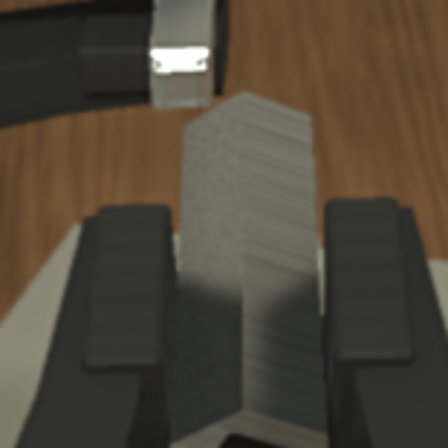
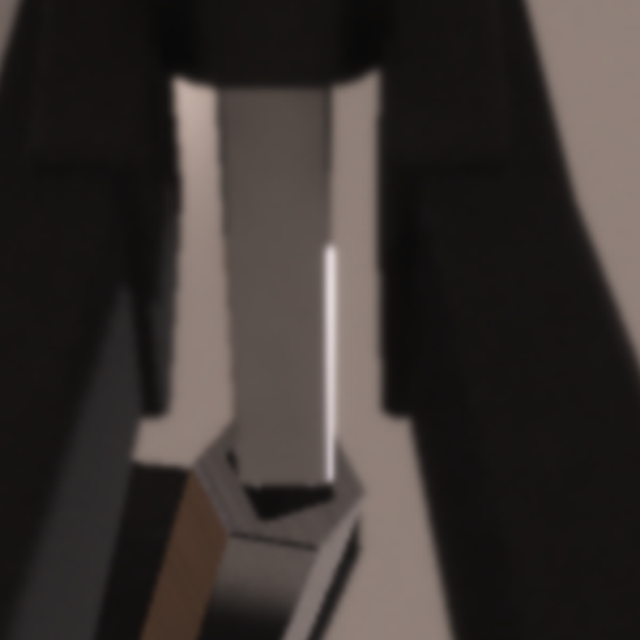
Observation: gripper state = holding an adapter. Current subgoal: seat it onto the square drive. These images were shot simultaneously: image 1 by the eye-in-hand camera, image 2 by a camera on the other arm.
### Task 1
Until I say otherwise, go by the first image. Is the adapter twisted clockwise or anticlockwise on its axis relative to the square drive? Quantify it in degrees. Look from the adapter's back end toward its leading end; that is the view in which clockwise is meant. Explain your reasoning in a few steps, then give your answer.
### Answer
Across its leading end, its midline runs from (188, 125) to (311, 169)
Matched to the square drive, that would run from (183, 149) to (318, 145)
So it's rolled about 26° clockwise
So: clockwise, 26°

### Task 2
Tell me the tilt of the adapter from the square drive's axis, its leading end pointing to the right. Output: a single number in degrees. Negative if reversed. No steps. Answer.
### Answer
0

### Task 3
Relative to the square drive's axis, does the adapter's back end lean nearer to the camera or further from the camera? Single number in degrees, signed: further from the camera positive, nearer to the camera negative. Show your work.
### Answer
Leading end at (250, 147)
30 mm back along its center line: (251, 380)
If it were straight, that would be at (254, 321)
The difference has a component of 63.8 px further from the camera
At about 10.37 px/mm, that's 63.8 / 10.37 = 6.2 mm
Its back end leans asin(6.2 / 30) = 12° that way, so its leading end points nearer to the camera
So: +12

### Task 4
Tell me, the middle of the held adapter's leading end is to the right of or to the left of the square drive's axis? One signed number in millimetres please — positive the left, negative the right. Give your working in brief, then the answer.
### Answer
Leading end at (250, 147), square drive at (180, 85)
Gap along the axis ≈ 13.8 mm
Pushed straight on, it lands at (249, 87)
Its miss has a component of 69.4 px to the right
Scale that way ≈ 9.72 px/mm
Offset = 69.4 / 9.72 = 7.1 mm
So: -7.1
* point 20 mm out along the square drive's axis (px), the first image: (173, 176)
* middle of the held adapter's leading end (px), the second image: (281, 475)
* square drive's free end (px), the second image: (284, 456)
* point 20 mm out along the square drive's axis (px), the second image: (288, 598)
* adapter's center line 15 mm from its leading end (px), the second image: (246, 574)
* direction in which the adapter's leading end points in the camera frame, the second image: [0.20, -0.63, -0.75]
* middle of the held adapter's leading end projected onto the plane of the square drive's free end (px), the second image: (278, 372)
